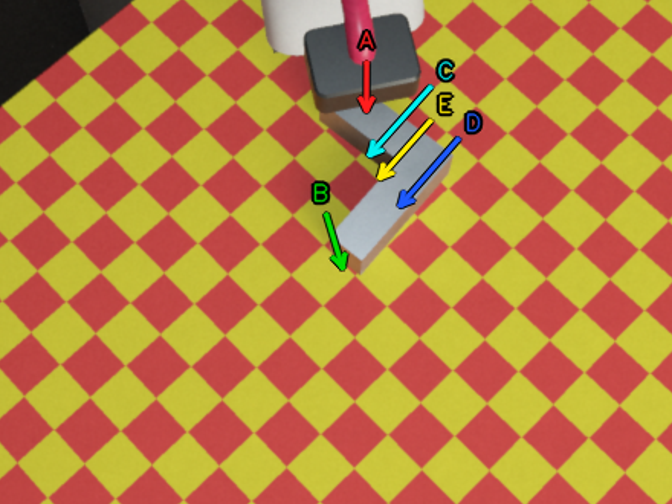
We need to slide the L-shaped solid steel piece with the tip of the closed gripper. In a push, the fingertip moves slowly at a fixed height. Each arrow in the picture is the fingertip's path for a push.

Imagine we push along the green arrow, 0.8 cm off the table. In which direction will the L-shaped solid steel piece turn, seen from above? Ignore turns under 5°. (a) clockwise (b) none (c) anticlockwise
c
